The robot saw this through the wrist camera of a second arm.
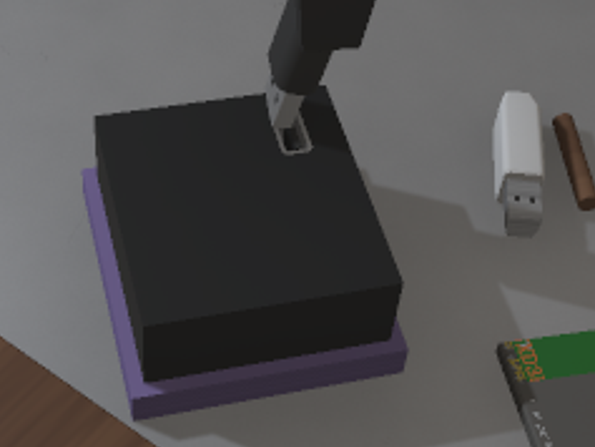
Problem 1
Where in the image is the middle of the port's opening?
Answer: [290, 129]

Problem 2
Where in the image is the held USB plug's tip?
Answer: [277, 108]

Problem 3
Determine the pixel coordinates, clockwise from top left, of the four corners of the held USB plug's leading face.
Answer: [264, 88], [282, 89], [291, 129], [271, 128]

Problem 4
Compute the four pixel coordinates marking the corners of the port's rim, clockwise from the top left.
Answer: [271, 111], [294, 108], [308, 148], [286, 152]

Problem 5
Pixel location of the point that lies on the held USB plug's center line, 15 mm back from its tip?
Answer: [296, 61]

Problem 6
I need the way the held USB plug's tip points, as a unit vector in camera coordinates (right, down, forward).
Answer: [-0.26, 0.60, 0.76]

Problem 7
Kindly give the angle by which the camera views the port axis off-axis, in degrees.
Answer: 44 degrees

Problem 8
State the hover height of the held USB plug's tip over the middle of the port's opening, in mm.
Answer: 1.8 mm

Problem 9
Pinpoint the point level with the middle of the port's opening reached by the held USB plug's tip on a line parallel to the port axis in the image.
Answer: [276, 114]

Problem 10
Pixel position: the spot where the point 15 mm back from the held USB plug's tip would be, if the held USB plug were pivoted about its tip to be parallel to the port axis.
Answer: [282, 59]

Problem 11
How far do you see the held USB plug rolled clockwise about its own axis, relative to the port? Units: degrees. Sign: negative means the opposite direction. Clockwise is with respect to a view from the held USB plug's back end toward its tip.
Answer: 5

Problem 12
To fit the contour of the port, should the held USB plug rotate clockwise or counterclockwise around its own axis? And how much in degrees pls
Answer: Counterclockwise, 5 degrees

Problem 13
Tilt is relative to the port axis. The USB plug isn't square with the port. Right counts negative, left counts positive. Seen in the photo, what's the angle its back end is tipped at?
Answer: -12°

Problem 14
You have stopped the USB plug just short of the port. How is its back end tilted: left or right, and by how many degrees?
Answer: Right, 12°

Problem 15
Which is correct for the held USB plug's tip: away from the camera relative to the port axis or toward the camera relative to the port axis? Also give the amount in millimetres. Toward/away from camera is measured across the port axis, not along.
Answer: Away, 4.5 mm

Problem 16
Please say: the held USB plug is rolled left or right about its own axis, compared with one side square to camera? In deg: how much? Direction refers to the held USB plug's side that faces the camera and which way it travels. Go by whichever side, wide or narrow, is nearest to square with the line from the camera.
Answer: Right, 24 degrees

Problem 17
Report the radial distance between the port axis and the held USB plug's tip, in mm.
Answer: 5.6 mm
